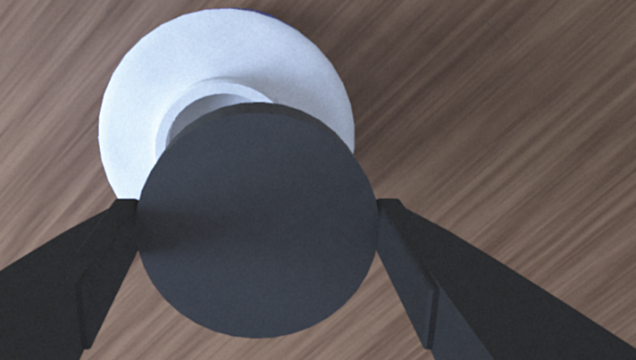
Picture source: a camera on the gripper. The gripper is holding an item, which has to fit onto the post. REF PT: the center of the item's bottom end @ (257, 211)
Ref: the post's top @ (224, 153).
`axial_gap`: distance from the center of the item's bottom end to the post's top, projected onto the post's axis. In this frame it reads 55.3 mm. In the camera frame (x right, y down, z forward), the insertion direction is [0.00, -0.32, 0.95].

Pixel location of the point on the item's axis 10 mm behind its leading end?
(257, 226)
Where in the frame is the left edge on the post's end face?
(155, 153)
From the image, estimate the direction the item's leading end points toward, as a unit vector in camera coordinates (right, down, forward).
[0.00, -0.32, 0.95]
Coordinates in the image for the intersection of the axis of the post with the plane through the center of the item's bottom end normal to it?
(211, 211)
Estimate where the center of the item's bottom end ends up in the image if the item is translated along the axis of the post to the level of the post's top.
(257, 153)
